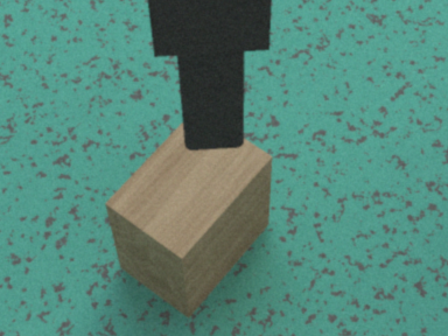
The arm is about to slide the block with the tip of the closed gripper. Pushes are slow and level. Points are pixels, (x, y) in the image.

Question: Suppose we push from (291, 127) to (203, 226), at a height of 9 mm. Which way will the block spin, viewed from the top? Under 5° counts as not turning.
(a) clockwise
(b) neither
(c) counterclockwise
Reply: b
